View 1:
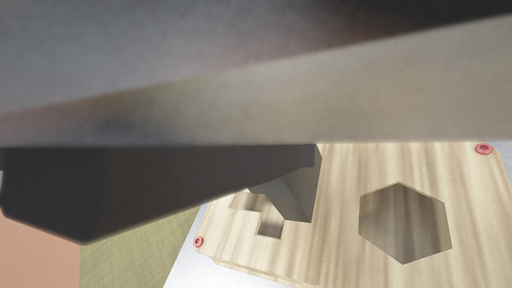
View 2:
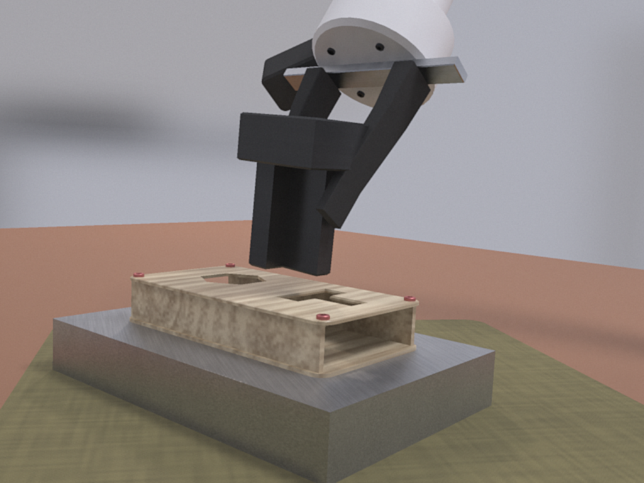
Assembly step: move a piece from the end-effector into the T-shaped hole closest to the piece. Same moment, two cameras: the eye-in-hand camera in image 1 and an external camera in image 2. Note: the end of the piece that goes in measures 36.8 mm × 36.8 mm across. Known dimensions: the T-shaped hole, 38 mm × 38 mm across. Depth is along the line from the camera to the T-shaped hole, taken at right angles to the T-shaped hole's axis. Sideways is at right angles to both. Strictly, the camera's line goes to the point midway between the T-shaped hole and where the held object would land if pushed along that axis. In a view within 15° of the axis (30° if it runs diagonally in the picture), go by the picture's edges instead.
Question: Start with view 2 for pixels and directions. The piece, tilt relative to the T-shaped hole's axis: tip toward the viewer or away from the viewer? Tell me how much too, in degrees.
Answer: Away, 2°
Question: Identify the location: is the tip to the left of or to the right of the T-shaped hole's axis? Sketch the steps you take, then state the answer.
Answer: Tip at [297, 269], T-shaped hole at [329, 298]
Gap along the axis ≈ 13.0 mm
Pushed straight in, it lands at [296, 293]
Its miss has a component of 33.3 px to the left
Scale that way ≈ 1.89 px/mm
Offset = 33.3 / 1.89 = 17.6 mm
=> Left
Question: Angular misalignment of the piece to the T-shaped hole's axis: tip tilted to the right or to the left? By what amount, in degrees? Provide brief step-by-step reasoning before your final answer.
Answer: Tip at [297, 269]
50 mm back along its center line: [305, 175]
If it were straight, that would be at [301, 175]
The difference has a component of 4.8 px to the right
At about 1.91 px/mm, that's 4.8 / 1.91 = 2.5 mm
Its tail end leans asin(2.5 / 50) = 3° that way, so its tip points to the left
=> Left, 3°
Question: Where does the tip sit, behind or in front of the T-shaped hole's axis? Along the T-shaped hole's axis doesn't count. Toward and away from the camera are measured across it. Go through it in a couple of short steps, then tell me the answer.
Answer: View 2: tip at [297, 269], T-shaped hole at [329, 298]
View 1: tip at [284, 187], T-shaped hole at [258, 201]
Let g be the gap along the axis, d the offset away from view 2's camera, and s the offset to the right in view 2
s ≈ -17.6 mm
In view 2 it looks 14.5 mm out along the axis: 0.98 g + 0.19 d = 14.5
In view 1 it looks -2.8 mm out along the axis: 0.59 g - 0.8 d + 0.14 s = -2.8
Solving: g = 12.9 mm, d = 9.9 mm
=> Behind
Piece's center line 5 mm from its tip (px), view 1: [280, 182]
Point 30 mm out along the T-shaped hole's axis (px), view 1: [237, 174]
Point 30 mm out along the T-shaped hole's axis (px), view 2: [332, 241]
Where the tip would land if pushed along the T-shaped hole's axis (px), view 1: [290, 198]
